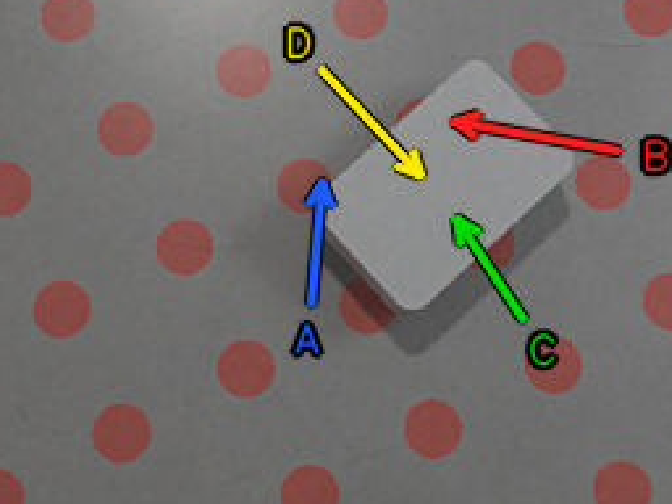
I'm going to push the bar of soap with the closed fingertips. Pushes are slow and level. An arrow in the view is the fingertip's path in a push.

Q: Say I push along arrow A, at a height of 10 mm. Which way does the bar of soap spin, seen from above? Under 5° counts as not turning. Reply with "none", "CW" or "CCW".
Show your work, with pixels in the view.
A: The push goes from [311, 303] to [322, 182].
In the view, it goes mostly up.
The center of mass is at [439, 189].
The push's line passes left of the center of mass.
Pushing up, left of the center of mass, turns it clockwise.
Answer: CW
